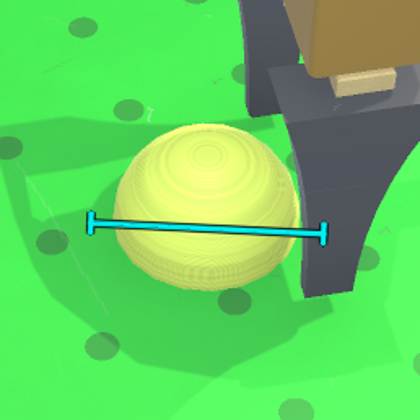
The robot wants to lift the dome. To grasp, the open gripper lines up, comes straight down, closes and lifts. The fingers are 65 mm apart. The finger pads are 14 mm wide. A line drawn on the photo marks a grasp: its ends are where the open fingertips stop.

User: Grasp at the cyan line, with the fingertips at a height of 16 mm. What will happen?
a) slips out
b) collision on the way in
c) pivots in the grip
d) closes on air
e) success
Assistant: a
